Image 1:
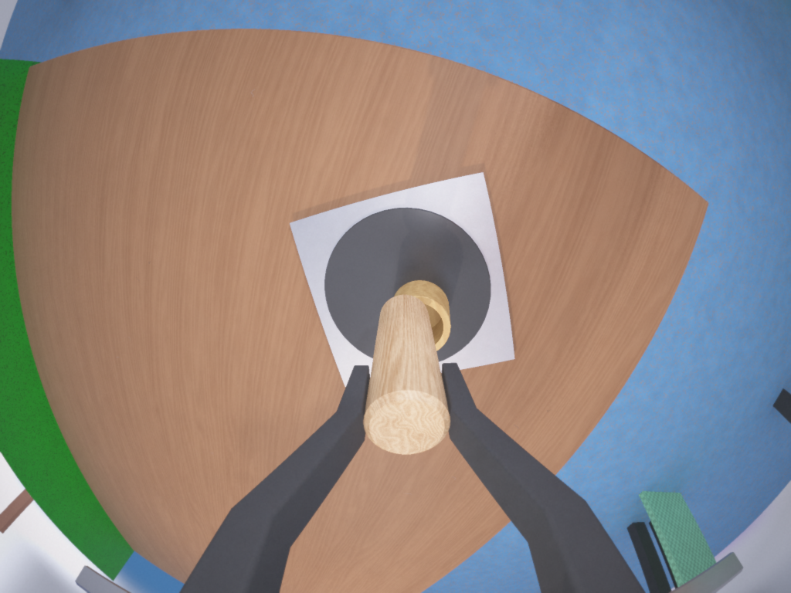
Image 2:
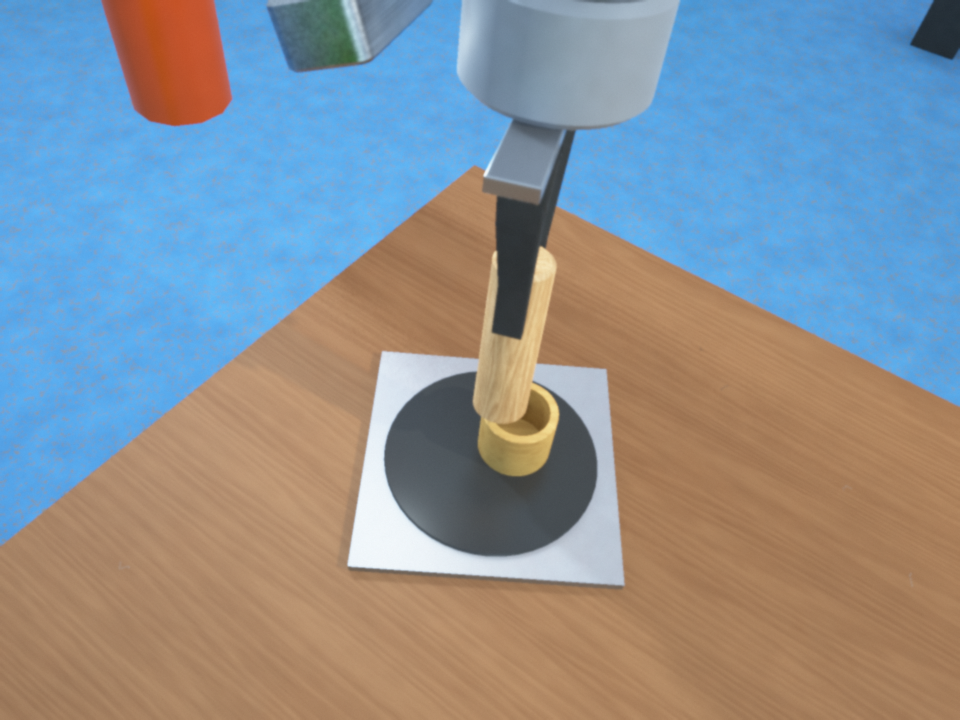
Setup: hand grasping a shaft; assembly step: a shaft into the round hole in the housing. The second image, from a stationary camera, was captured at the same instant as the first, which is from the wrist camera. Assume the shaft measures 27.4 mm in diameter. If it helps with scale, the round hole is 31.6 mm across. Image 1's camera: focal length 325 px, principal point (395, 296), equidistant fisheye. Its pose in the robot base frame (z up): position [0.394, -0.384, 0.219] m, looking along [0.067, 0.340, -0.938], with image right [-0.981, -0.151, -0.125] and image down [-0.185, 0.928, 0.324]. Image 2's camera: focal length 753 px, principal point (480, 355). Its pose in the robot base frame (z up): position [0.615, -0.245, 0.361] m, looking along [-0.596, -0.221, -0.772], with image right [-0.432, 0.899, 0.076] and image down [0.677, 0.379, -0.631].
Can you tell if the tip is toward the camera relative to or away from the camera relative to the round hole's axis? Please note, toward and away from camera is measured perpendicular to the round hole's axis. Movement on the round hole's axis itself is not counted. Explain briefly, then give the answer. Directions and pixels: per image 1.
Image 1: tip at (404, 316), round hole at (417, 327)
Image 2: tip at (499, 405), round hole at (520, 410)
Let g be the gap along the axis, d the offset away from image 1's camera, and s the offset to the right in image 1
s ≈ -8.8 mm
In image 1 it looks -5.0 mm out along the axis: 0.42 g + 0.91 d + 0.05 s = -5.0
In image 2 it looks 0.3 mm out along the axis: 0.59 g - 0.21 d + 0.78 s = 0.3
Solving: g = 8.9 mm, d = -9.1 mm
Answer: toward

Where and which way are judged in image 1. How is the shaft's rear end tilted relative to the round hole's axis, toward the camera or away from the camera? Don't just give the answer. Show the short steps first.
If it were straight, the shaft would be seen about 23° from end-on
It's seen about 22° from end-on
Its rear end leans 23 - 22 = 1° toward the camera, so its tip points away from the camera
Answer: toward

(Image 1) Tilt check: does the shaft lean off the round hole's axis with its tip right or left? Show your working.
Tip at (404, 316)
50 mm back along its center line: (405, 360)
If it were straight, that would be at (392, 360)
The difference has a component of 12.6 px right
At about 2.35 px/mm, that's 12.6 / 2.35 = 5.4 mm
Its rear end leans asin(5.4 / 50) = 6° that way, so its tip points left
Answer: left

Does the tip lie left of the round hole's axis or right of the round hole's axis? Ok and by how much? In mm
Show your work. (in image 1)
Tip at (404, 316), round hole at (417, 327)
Gap along the axis ≈ 8.9 mm
Pushed straight in, it lands at (405, 310)
Its miss has a component of 14.7 px left
Scale that way ≈ 1.68 px/mm
Offset = 14.7 / 1.68 = 8.8 mm
Answer: 8.8 mm left

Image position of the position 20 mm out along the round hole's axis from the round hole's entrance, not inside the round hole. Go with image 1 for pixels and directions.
(415, 342)

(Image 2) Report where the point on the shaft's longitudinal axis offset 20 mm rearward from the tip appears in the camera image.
(504, 378)

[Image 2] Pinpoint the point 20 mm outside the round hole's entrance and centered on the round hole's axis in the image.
(525, 387)

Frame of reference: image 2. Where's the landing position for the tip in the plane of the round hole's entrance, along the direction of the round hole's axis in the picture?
(497, 415)
